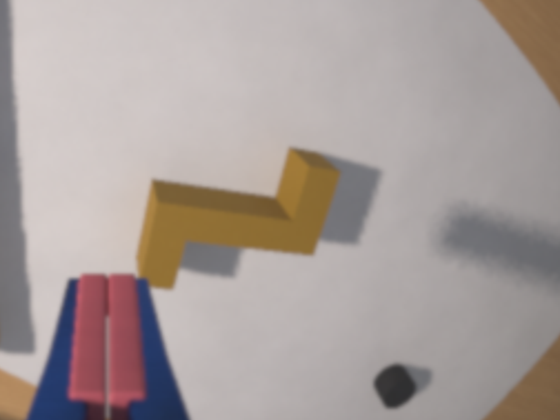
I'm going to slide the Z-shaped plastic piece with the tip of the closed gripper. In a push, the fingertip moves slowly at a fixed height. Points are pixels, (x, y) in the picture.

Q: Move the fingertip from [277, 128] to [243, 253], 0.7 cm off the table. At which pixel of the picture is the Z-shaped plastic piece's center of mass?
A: [233, 217]

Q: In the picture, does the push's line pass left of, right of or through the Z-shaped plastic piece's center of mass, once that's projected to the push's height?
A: Right of it

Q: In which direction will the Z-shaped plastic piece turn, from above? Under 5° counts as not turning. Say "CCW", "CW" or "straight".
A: CW
